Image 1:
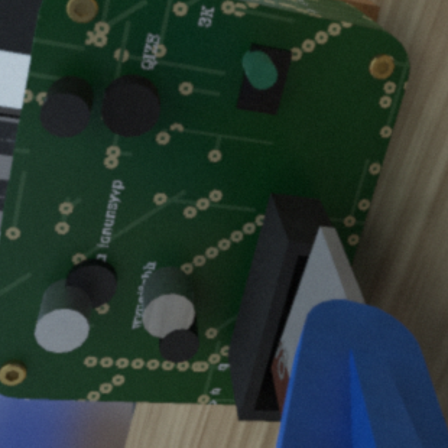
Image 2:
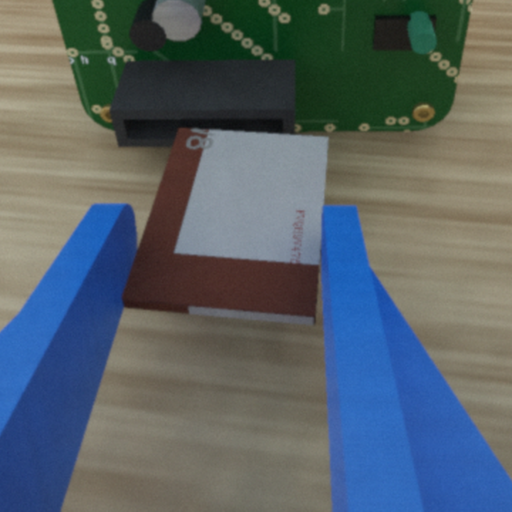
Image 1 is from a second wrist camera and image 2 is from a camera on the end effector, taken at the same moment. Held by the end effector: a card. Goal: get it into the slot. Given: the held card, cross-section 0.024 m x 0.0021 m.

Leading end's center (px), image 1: (301, 299)
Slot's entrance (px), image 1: (289, 336)
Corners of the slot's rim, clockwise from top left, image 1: (298, 255), (327, 258), (282, 411), (253, 410)
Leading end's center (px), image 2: (253, 136)
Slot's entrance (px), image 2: (203, 129)
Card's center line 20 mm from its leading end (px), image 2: (233, 235)
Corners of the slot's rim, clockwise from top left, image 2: (122, 119), (282, 118), (283, 138), (127, 139)
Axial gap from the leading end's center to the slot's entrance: 3.1 mm
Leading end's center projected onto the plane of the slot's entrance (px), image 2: (254, 123)
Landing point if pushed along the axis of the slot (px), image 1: (296, 285)
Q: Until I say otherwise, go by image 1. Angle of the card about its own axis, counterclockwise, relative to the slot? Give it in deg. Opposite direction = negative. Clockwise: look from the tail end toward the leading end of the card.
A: -0.7
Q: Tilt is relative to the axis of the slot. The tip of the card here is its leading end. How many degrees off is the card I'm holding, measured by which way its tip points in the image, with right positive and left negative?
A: 2.3°
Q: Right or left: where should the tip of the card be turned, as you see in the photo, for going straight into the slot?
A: left
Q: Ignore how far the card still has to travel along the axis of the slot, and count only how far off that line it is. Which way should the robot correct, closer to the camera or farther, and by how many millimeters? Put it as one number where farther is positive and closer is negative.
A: +7.9 mm
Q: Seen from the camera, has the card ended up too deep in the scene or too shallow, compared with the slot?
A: Too shallow
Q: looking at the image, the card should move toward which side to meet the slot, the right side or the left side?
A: the left side
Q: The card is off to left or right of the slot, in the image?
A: Right
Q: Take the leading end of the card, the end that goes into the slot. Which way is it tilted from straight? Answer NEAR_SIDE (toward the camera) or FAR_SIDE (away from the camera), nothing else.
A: NEAR_SIDE
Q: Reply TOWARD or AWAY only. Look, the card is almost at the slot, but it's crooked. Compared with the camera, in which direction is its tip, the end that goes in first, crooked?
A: TOWARD
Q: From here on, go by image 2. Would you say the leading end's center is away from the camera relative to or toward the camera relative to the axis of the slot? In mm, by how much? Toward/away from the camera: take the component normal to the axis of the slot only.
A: Toward, 2.6 mm
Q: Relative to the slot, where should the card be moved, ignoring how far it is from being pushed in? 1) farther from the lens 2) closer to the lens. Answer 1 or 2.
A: 1
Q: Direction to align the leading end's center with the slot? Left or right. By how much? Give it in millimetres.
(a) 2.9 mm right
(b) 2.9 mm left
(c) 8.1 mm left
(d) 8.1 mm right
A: c
